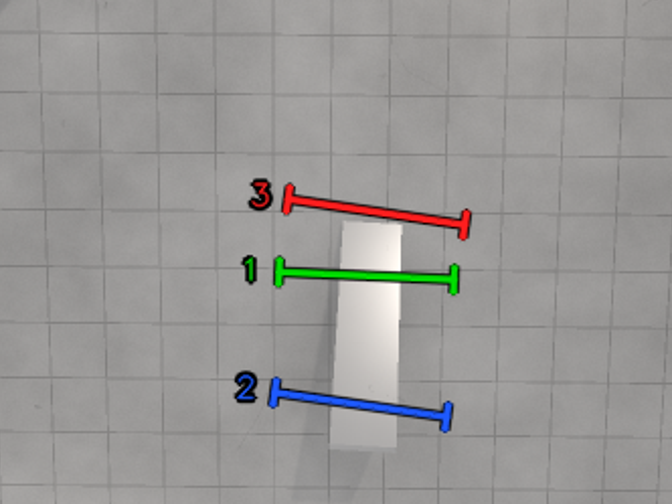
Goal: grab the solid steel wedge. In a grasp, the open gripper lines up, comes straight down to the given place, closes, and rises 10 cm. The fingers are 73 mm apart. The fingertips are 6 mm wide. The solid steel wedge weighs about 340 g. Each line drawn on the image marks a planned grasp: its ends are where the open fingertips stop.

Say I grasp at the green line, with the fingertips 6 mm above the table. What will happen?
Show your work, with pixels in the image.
Open fingertips: (279, 271) and (454, 279)
Way in: clear.
The fingers overlap it by 8 mm from their tips.
Width at the pads: 23 mm
Once gripped, the pads press on it head-on.
Weight: about 340 g
Center of mass: (365, 354), 32 mm horizontally from the middle of where it's gripped
The pads can hold that.
Answer: It's held firmly, and lifts cleanly.
